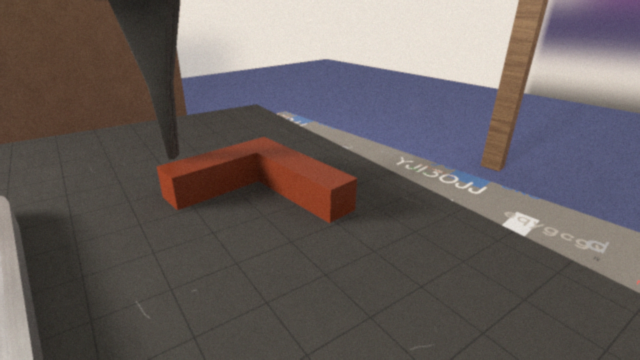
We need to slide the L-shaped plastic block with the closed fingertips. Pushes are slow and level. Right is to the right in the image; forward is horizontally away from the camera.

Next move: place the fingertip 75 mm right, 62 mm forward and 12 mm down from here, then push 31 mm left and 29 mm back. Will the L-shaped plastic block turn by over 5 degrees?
Yes.
